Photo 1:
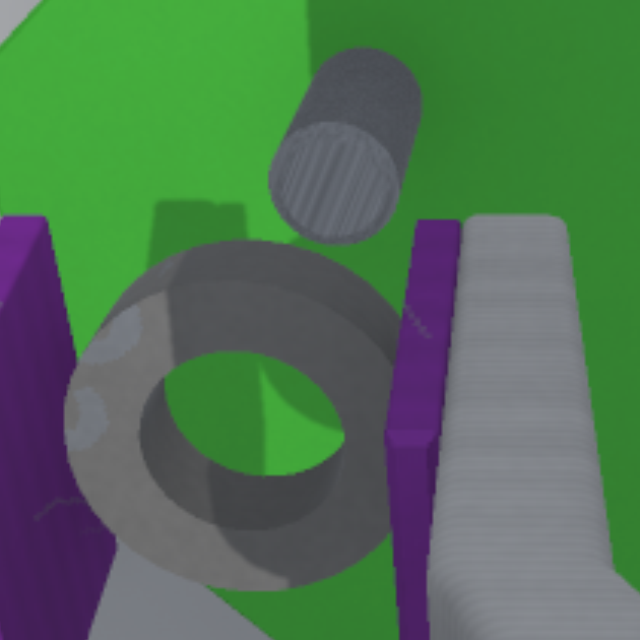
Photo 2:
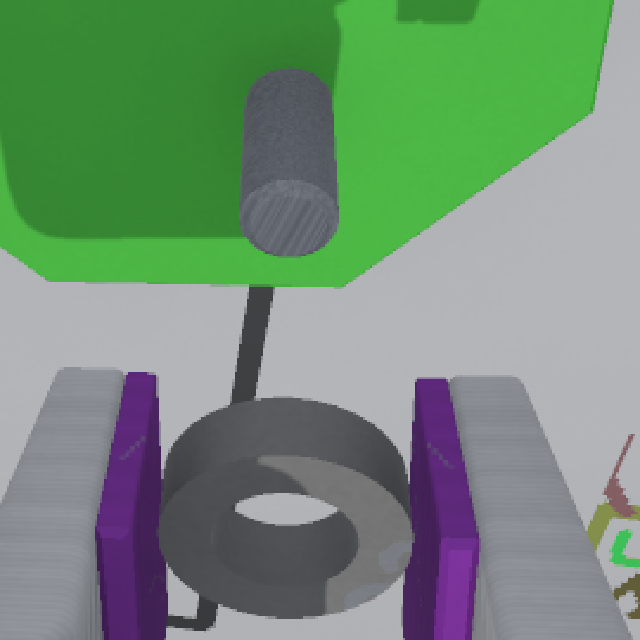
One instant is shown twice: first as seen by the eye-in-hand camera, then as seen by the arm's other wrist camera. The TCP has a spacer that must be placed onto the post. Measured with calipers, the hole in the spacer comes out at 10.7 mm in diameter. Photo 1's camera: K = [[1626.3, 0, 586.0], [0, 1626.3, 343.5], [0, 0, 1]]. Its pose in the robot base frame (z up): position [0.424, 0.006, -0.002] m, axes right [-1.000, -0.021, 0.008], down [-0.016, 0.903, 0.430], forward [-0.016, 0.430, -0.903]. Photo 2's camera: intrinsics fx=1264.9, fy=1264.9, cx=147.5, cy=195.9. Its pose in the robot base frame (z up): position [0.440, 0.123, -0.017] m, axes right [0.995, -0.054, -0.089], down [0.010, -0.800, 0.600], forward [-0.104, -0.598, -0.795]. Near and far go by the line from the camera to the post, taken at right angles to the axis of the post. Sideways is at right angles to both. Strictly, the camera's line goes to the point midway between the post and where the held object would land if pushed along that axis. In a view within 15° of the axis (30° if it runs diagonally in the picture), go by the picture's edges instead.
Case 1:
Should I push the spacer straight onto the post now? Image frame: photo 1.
Yes. It's lined up and straight, so push it straight on.
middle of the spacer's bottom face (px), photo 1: (262, 392)
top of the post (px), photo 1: (331, 190)
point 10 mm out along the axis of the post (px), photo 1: (312, 241)
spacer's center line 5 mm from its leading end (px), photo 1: (245, 436)
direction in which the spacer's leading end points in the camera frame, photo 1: [0.00, -0.43, 0.90]
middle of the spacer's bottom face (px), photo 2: (284, 480)
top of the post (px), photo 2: (288, 227)
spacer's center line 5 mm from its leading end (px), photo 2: (284, 532)
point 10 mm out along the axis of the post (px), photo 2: (288, 295)
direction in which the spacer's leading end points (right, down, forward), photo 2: [0.09, -0.60, 0.80]
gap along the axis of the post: 31.7 mm
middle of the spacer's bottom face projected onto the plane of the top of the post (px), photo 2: (285, 224)
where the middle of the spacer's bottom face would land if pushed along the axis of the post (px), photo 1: (336, 194)

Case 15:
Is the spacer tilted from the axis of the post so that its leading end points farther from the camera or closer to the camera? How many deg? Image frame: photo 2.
0°
